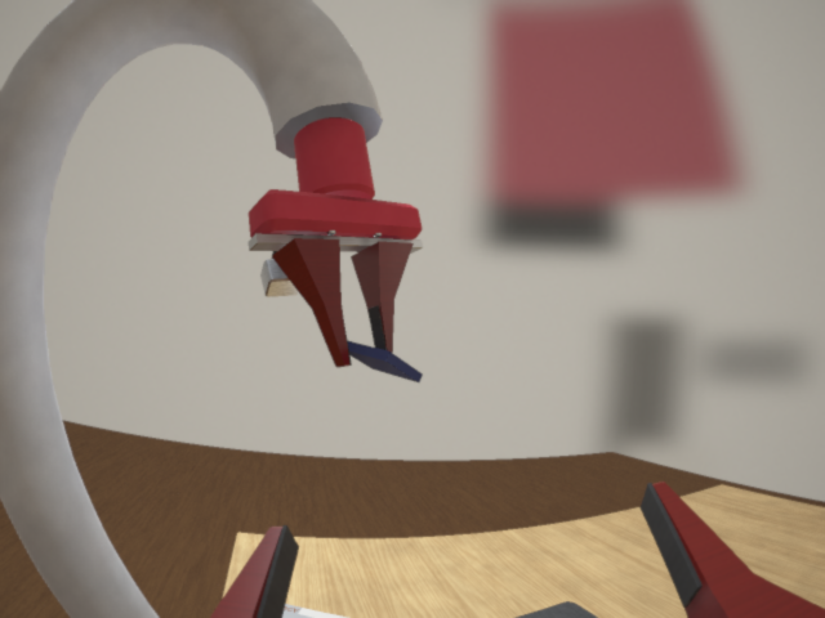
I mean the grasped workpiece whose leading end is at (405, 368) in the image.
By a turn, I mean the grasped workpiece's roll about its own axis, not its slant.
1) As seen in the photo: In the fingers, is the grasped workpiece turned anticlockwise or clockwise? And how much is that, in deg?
Clockwise, 32°
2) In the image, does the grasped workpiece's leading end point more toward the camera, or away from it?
Toward
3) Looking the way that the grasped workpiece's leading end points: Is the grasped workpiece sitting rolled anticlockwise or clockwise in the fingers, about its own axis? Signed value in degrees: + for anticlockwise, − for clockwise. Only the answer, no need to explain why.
32
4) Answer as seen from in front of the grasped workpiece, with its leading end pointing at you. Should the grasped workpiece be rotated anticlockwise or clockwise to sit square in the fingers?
Anticlockwise
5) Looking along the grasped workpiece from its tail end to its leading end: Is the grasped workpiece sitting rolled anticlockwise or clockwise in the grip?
Anticlockwise
